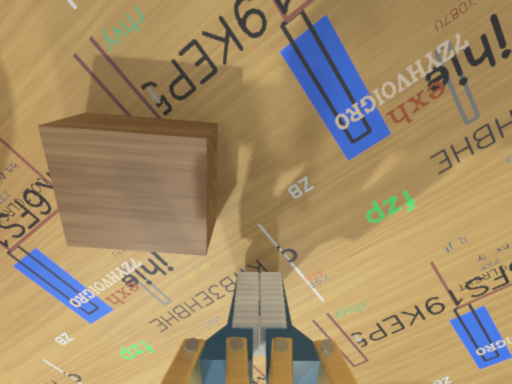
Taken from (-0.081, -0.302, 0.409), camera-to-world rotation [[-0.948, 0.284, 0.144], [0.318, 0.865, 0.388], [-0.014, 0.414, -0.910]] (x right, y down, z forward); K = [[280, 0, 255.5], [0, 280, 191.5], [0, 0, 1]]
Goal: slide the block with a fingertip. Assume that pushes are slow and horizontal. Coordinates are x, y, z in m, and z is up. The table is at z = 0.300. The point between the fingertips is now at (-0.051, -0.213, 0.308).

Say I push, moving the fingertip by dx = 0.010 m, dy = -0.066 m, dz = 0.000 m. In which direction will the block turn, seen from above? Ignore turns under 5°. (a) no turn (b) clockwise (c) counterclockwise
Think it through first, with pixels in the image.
The push goes from (259, 285) to (180, 164).
In the image, it goes mostly up.
The center of mass is at (144, 182). Projected to the push's height, it's at (149, 178).
The push's line passes right of the center of mass.
Pushing up, right of the center of mass, turns it counterclockwise.
Answer: c
